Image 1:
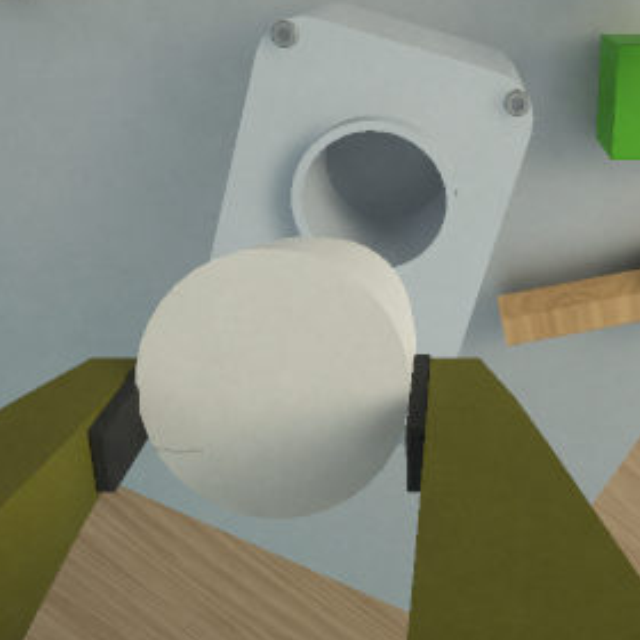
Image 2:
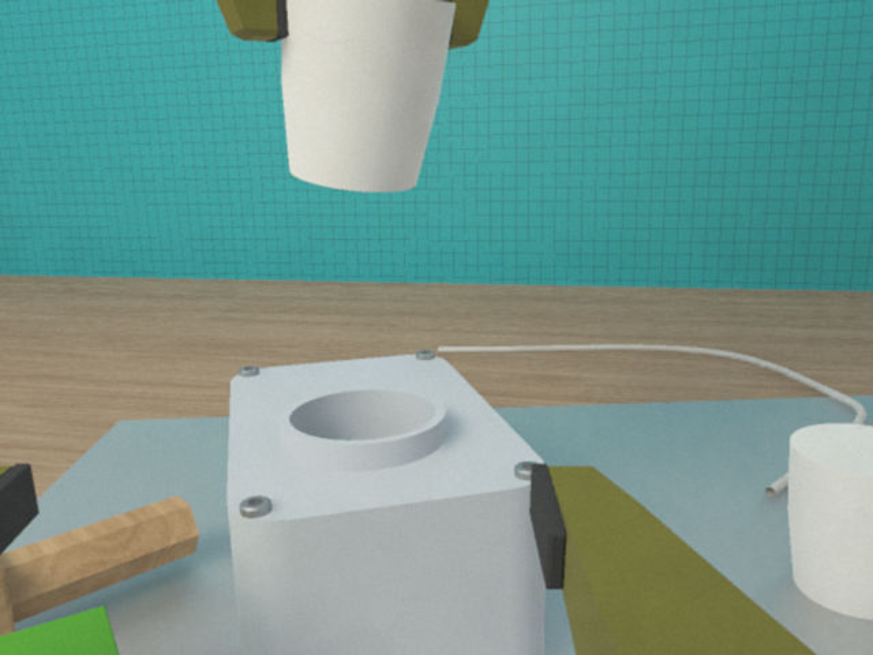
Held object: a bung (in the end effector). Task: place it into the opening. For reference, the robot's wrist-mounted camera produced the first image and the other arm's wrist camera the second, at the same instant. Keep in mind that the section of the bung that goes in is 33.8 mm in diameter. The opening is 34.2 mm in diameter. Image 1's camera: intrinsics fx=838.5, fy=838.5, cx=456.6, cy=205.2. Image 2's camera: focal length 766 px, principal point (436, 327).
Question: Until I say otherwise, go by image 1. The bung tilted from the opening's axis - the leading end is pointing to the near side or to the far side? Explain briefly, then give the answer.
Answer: Leading end at (330, 318)
30 mm back along its center line: (287, 367)
If it were straight, that would be at (299, 411)
The difference has a component of 35.3 px to the near side
At about 6.31 px/mm, that's 35.3 / 6.31 = 5.6 mm
Its tail end leans asin(5.6 / 30) = 11° that way, so its leading end points to the far side
=> Far side
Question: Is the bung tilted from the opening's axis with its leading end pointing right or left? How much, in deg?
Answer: 7° right
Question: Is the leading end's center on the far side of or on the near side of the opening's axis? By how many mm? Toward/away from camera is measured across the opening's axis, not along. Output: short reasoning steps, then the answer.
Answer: Image 1: leading end at (330, 318), opening at (373, 202)
Image 2: leading end at (353, 175), opening at (363, 412)
Let g be the gap along the axis, d the offset away from image 1's camera, and s the offset to the right in image 1
s ≈ -1.1 mm
In image 1 it looks 21.6 mm out along the axis: 0.31 g + 0.95 d + 0.01 s = 21.6
In image 2 it looks 52.9 mm out along the axis: 0.94 g + 0.34 d - 0.03 s = 52.9
Solving: g = 54.4 mm, d = 5.0 mm
=> 5.0 mm to the far side
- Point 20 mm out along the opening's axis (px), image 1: (365, 230)
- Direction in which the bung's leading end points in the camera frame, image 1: [0.05, -0.09, 0.99]
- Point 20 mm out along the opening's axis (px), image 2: (358, 330)
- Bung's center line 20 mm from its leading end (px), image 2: (361, 83)
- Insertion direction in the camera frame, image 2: [0.02, 0.97, 0.24]
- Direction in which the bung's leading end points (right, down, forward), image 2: [-0.13, 0.91, 0.39]
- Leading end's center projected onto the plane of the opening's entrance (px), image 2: (365, 405)
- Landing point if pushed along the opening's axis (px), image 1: (363, 218)
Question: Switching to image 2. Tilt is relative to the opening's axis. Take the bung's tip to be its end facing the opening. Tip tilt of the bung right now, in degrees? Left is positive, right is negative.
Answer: +8°
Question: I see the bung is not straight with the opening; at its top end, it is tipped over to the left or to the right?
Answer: It is tipped to the right.
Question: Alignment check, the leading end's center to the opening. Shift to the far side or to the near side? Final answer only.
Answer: Near side
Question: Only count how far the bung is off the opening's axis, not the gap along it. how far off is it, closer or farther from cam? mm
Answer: farther, 4.8 mm
